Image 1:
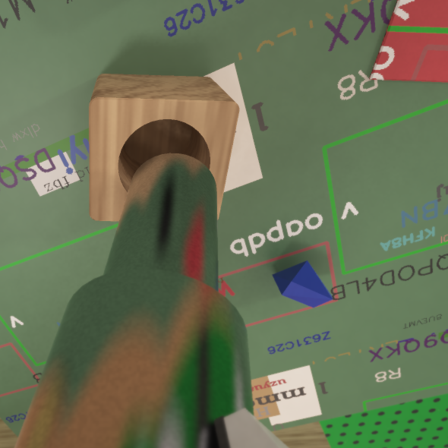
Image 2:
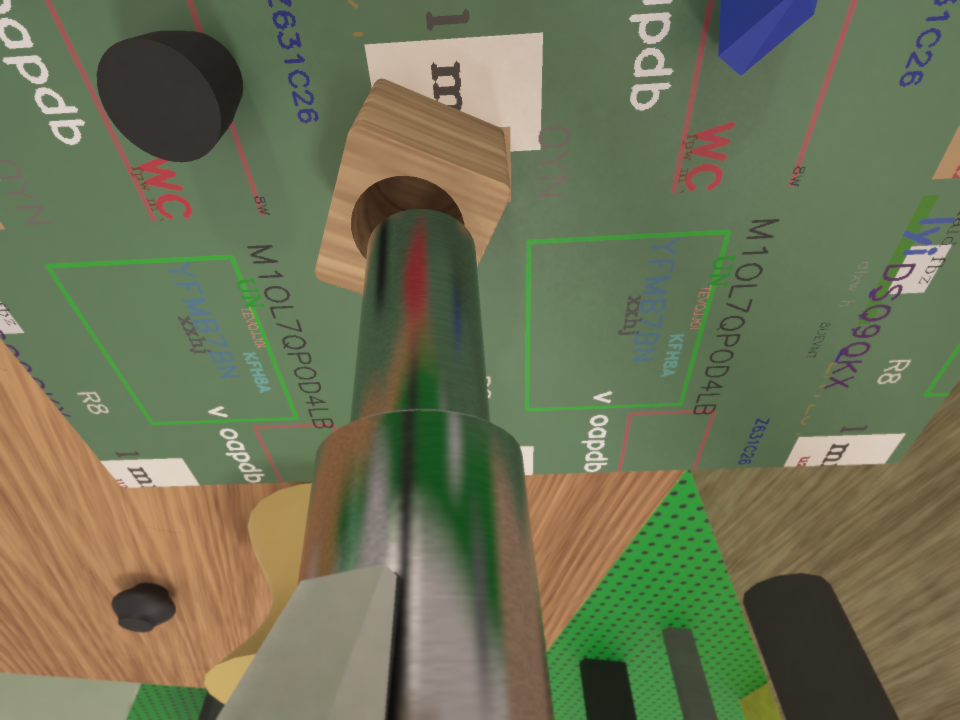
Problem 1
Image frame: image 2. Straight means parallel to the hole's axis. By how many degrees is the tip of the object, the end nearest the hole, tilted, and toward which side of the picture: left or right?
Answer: 6° to the left
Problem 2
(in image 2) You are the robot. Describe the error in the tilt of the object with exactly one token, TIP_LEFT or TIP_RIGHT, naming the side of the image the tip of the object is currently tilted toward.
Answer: TIP_LEFT
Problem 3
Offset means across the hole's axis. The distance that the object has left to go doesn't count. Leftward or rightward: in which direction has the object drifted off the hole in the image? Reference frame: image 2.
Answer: Rightward
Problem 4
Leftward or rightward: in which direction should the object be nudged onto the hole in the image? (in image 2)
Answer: Leftward
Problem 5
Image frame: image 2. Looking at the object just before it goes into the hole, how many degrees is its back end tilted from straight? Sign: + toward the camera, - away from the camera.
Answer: -10°
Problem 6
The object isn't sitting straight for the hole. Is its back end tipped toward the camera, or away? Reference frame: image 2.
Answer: Away
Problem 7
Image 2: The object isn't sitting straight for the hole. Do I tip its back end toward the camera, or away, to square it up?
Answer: Toward
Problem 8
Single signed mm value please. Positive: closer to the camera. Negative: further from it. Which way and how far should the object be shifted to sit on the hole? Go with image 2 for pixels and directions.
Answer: -1.4
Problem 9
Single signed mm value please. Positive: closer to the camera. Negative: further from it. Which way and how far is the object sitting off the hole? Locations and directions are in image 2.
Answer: 1.4
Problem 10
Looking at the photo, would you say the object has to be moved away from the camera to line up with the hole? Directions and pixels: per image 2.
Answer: Yes
